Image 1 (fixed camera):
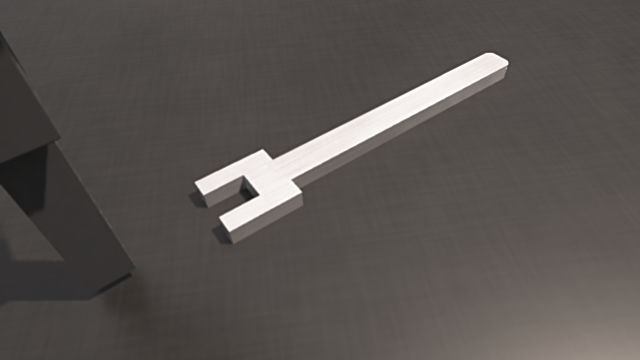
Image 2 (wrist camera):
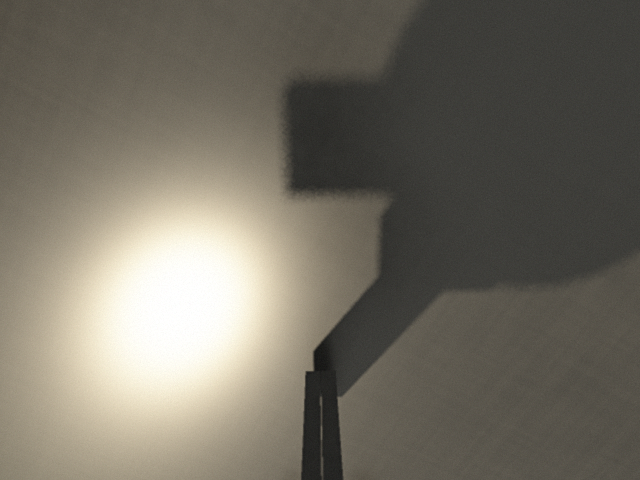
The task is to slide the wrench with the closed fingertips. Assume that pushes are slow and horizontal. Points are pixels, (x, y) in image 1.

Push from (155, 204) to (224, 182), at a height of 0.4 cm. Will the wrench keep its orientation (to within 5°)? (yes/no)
yes
